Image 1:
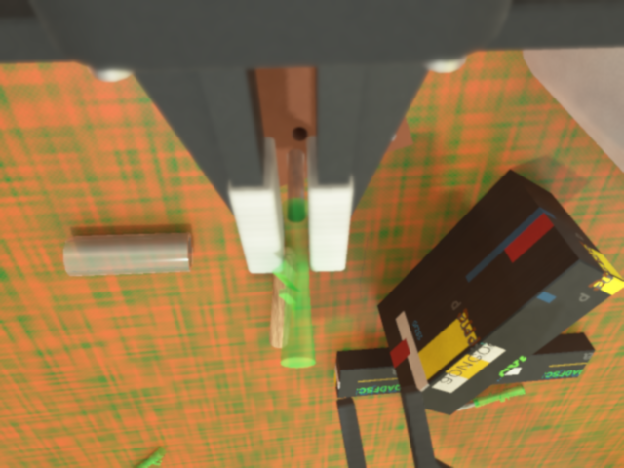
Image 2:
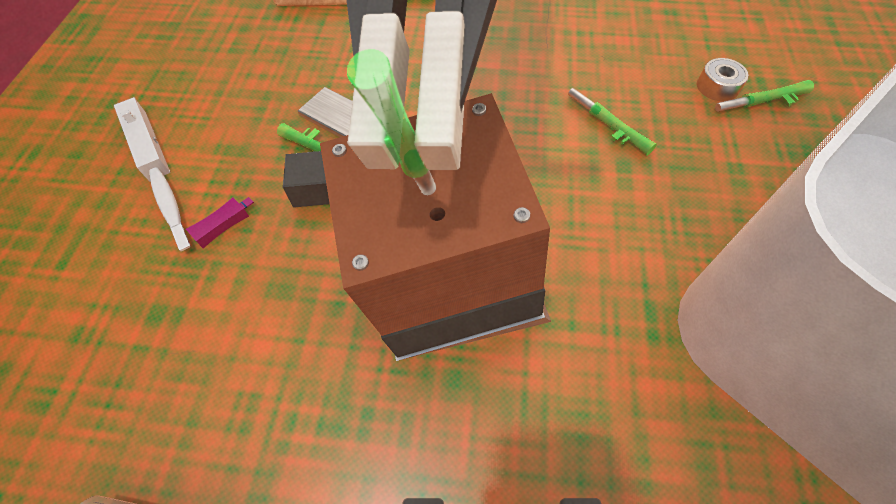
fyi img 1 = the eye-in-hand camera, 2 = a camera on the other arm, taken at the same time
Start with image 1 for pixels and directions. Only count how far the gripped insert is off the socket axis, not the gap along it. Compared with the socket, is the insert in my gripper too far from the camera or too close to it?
It's too close to the camera.

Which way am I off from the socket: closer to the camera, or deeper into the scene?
Closer to the camera.

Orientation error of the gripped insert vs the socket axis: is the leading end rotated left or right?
left

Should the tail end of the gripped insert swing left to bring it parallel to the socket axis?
yes

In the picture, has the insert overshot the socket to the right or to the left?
It has overshot to the left.

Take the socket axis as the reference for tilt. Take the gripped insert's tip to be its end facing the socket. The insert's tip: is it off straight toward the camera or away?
Toward, by 15°.
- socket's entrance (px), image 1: (299, 134)
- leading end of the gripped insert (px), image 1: (295, 154)
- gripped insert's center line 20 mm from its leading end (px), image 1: (296, 226)
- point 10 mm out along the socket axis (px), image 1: (299, 156)
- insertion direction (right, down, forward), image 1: [0.00, -0.68, 0.73]
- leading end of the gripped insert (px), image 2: (428, 187)
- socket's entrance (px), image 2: (437, 214)
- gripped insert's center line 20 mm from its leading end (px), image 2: (411, 153)
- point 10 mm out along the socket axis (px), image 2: (431, 192)
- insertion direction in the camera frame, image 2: [0.13, 0.47, 0.87]
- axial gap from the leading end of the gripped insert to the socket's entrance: 10.5 mm
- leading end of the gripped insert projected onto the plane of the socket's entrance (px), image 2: (434, 211)
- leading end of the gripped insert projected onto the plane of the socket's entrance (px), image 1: (296, 130)

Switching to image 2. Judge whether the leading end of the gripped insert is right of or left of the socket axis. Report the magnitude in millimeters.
0.4 mm left

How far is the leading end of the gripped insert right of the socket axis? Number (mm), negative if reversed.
-0.4
